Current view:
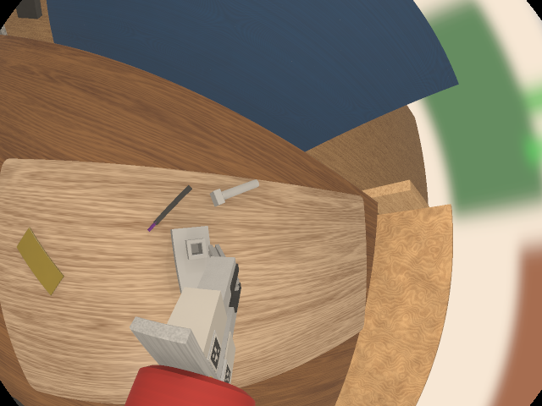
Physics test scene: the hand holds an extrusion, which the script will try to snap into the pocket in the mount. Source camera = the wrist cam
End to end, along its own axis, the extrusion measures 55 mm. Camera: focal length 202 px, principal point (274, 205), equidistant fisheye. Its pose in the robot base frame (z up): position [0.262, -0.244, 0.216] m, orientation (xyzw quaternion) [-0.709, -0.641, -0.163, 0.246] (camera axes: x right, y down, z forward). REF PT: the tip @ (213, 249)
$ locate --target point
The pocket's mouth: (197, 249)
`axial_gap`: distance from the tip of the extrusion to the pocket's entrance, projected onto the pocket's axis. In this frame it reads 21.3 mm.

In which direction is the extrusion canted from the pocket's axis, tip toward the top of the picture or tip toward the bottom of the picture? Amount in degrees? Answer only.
26 degrees up
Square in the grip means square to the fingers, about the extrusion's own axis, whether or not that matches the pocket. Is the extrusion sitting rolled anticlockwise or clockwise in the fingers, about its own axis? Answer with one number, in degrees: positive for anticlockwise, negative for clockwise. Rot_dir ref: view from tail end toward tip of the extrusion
-9
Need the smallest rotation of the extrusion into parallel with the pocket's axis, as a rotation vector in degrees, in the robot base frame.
[-4, -26, 0]
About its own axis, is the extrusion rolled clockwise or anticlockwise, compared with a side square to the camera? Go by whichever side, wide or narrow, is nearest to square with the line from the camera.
Clockwise
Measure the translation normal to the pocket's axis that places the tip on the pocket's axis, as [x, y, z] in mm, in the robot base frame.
[-0.4, -11.6, 0.0]
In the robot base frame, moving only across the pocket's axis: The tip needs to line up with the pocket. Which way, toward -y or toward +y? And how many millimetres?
11.6 mm -y
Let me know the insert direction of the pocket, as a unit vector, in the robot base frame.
[0.00, 0.00, -1.00]
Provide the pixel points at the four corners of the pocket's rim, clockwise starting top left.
(191, 244), (201, 243), (202, 253), (192, 255)
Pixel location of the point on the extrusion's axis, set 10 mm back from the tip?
(216, 254)
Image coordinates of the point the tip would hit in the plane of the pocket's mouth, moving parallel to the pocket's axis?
(207, 248)
